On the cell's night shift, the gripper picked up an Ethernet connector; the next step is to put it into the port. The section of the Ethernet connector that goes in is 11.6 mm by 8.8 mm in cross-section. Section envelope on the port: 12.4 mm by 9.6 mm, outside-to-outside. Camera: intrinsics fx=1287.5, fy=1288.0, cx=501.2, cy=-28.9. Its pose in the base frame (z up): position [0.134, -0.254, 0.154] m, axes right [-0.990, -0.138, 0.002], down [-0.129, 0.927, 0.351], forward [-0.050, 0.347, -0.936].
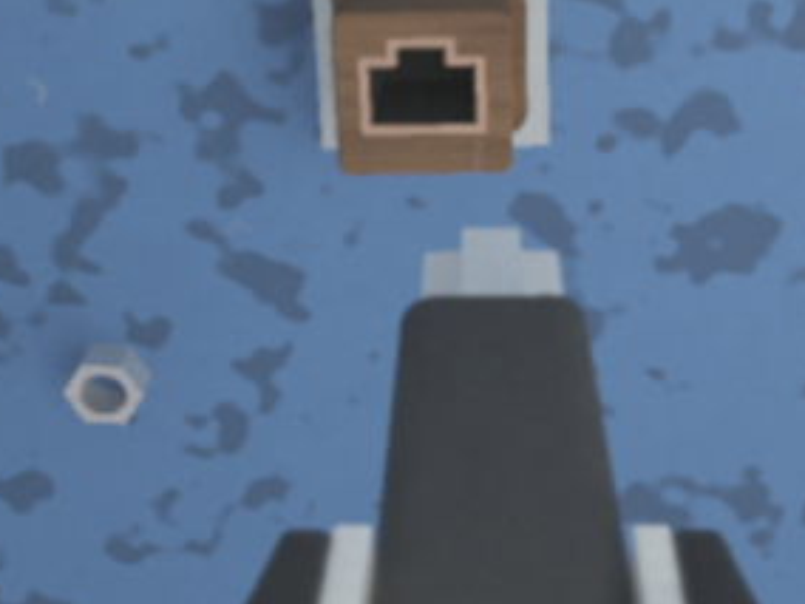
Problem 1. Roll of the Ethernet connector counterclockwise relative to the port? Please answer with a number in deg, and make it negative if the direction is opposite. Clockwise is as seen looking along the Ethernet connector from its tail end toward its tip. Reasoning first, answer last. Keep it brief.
Across its tip, its midline runs from [425, 284] to [555, 283]
Matched to the port, that would run from [425, 285] to [555, 282]
So it's rolled about 1° clockwise
Answer: -1
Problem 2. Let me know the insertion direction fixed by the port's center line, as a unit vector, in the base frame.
[-0.01, 0.08, -1.00]
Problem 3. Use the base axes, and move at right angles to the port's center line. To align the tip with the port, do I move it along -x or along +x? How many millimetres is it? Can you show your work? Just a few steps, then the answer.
Move right ≈ -8.4 mm, along [-1.00, -0.05, 0.01]
Move to the far side ≈ -3.5 mm, along [-0.05, 1.00, 0.09]
x: -8.4 × -1.0 + -3.5 × -0.05 = 8.6 mm
Answer: +x, 8.6 mm
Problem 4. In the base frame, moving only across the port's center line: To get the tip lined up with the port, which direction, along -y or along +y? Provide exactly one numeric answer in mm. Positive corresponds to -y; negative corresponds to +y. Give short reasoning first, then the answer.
Move right ≈ -8.4 mm, along [-1.00, -0.05, 0.01]
Move to the far side ≈ -3.5 mm, along [-0.05, 1.00, 0.09]
y: -8.4 × -0.05 + -3.5 × 1.0 = -3.1 mm
Answer: 3.1
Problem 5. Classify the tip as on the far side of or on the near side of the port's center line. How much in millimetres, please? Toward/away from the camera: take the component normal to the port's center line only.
far side, 3.5 mm
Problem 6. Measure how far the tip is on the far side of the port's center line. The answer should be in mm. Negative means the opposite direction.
3.5
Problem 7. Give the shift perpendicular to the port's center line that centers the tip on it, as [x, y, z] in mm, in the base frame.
[8.6, -3.1, -0.4]
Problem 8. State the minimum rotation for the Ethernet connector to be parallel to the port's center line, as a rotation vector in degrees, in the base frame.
[-2, 1, 0]
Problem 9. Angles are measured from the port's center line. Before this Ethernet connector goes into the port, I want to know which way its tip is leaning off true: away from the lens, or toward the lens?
Away from the lens
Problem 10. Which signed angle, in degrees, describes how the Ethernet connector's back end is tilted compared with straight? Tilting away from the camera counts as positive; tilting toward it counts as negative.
-2°
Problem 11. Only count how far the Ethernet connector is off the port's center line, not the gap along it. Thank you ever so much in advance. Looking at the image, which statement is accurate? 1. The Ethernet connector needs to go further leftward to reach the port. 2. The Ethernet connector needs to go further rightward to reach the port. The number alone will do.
1
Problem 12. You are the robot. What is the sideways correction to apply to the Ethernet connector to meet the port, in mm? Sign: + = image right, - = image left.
-8.4 mm
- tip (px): [490, 283]
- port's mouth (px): [422, 95]
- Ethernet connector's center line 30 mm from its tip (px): [497, 496]
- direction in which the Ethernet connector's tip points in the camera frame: [-0.02, -0.24, 0.97]
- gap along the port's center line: 35.3 mm
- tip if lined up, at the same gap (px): [399, 240]
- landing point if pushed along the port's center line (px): [493, 130]
